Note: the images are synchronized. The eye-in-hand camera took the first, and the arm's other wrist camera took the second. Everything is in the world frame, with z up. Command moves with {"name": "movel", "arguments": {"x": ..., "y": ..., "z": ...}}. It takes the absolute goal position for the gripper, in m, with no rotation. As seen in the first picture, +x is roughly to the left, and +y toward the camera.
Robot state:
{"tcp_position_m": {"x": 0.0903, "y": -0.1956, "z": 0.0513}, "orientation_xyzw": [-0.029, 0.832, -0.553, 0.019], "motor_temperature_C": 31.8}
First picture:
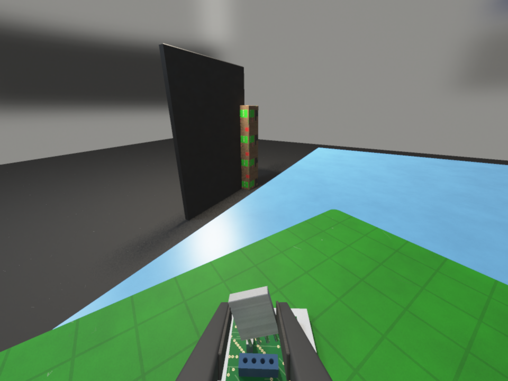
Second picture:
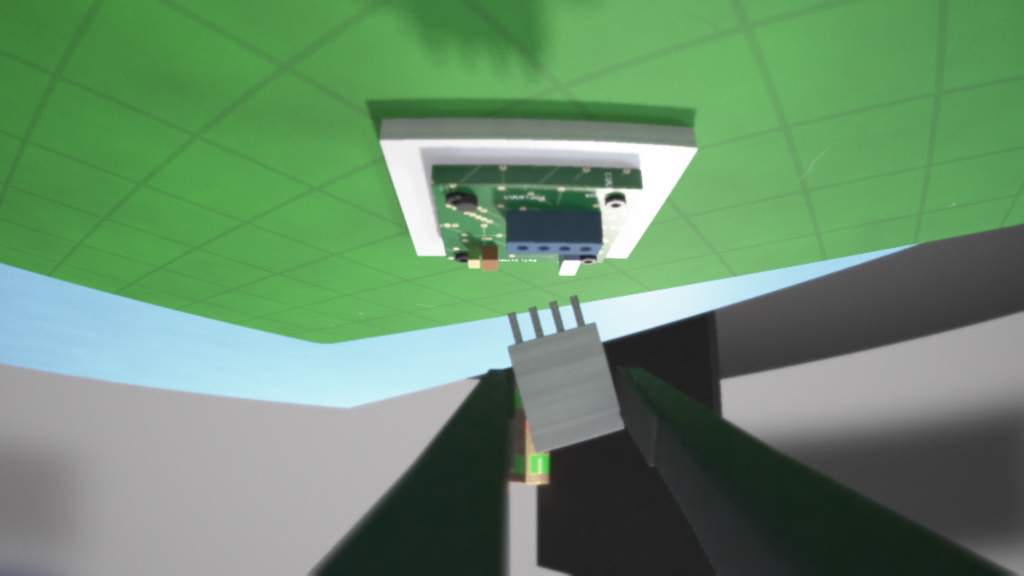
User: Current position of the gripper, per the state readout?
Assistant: {"x": 0.0903, "y": -0.1956, "z": 0.0513}

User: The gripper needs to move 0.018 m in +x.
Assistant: {"name": "movel", "arguments": {"x": 0.1083, "y": -0.1956, "z": 0.0513}}

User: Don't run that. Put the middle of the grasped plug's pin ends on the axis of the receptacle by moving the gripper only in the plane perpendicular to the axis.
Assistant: {"name": "movel", "arguments": {"x": 0.0930, "y": -0.1932, "z": 0.0513}}
